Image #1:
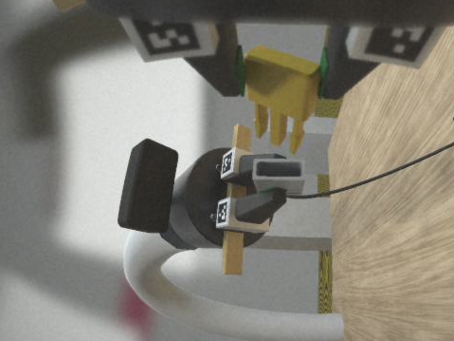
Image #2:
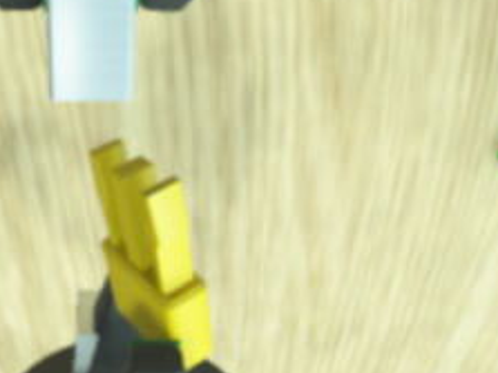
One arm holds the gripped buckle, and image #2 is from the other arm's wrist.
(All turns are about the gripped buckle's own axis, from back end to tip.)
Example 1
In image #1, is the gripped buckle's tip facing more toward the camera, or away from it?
Away
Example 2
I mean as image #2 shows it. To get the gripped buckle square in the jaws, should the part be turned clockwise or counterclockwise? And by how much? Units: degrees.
Clockwise, 29°
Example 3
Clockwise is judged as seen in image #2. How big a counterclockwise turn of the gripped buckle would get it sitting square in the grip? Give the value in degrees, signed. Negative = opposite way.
-29
